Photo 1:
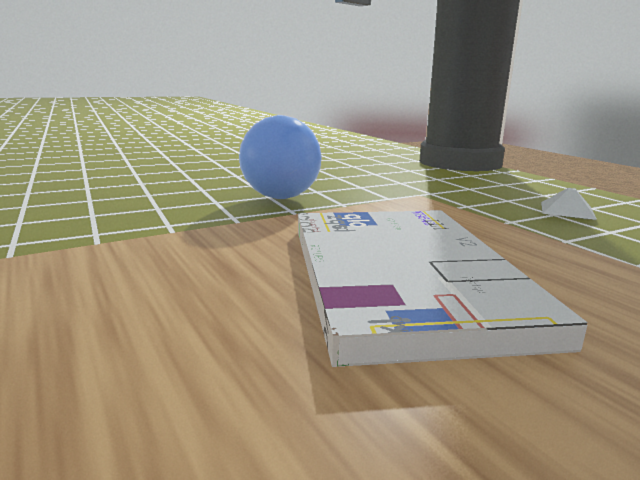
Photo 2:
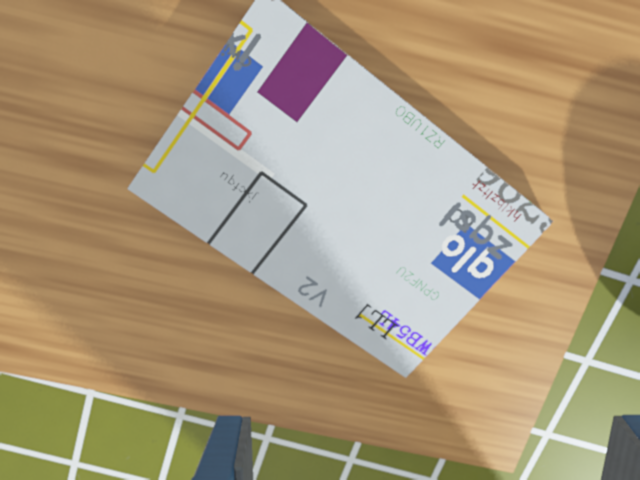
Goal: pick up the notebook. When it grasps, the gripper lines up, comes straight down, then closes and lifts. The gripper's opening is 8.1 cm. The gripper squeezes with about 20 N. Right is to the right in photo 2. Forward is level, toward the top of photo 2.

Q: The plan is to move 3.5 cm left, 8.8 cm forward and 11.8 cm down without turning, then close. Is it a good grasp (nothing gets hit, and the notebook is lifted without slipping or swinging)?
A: No.
